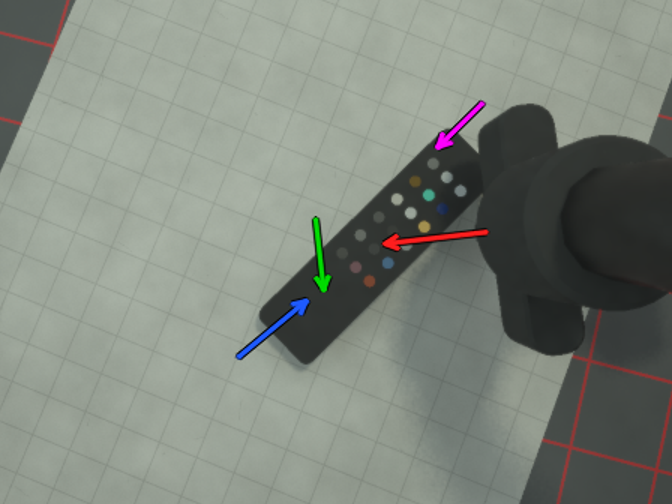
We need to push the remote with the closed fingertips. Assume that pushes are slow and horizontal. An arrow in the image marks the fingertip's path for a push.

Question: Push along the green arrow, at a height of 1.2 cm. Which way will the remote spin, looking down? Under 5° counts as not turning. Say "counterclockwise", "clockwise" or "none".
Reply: counterclockwise
